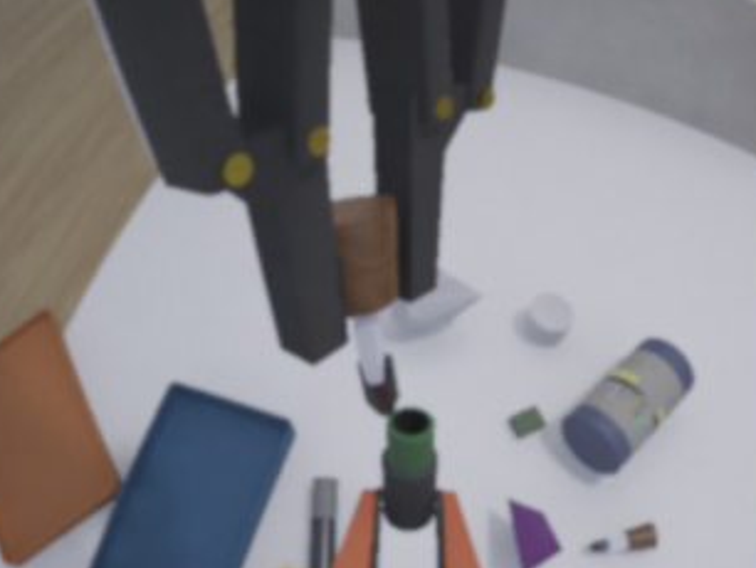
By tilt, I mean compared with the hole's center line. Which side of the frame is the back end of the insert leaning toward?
Left
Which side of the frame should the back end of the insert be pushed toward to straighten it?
Right
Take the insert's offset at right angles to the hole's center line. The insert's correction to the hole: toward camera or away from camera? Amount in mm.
Away from camera, 2 mm.
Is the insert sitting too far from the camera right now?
No
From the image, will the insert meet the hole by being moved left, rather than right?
No
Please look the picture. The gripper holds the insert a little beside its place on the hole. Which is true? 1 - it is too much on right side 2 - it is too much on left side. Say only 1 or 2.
2
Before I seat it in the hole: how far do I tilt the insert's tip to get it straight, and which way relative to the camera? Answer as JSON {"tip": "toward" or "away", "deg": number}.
{"tip": "away", "deg": 8}
